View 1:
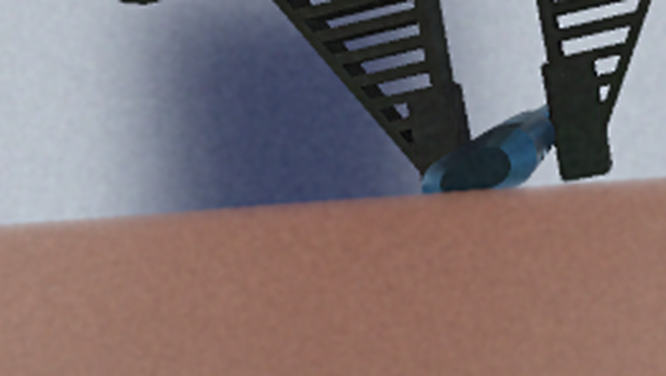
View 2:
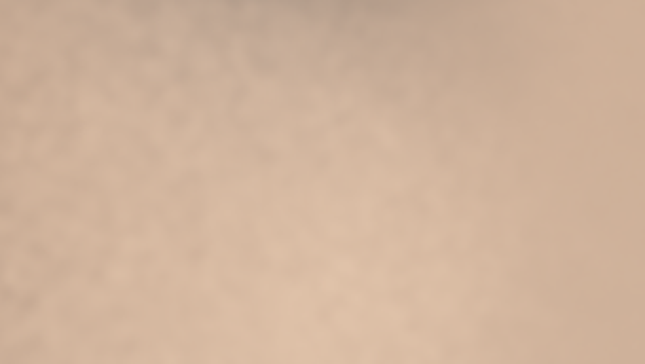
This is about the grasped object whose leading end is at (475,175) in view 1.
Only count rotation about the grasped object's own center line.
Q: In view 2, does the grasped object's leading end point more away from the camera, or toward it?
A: Away

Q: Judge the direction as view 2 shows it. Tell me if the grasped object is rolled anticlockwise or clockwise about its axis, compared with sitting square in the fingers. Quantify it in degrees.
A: Clockwise, 19 degrees
